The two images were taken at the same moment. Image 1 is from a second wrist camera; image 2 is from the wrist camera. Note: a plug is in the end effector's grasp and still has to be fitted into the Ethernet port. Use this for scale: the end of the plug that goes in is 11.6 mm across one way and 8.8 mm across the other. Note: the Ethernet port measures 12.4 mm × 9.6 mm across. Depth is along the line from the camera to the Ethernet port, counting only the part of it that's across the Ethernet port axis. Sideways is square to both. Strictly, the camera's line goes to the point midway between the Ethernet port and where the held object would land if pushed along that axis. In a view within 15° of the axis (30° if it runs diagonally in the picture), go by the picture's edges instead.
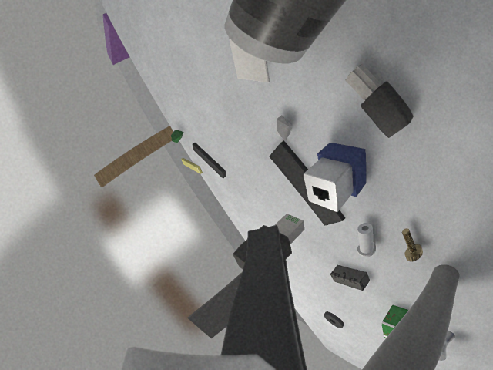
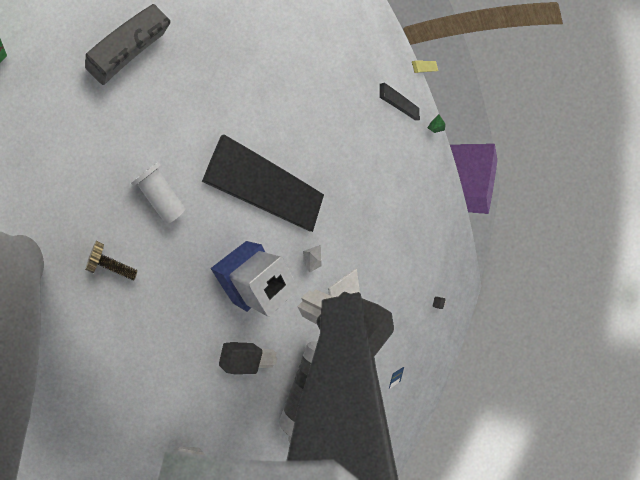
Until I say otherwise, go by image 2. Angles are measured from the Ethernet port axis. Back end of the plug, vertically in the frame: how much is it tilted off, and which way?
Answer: 4°, down
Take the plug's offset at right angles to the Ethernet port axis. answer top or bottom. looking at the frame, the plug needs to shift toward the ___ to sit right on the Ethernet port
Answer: top
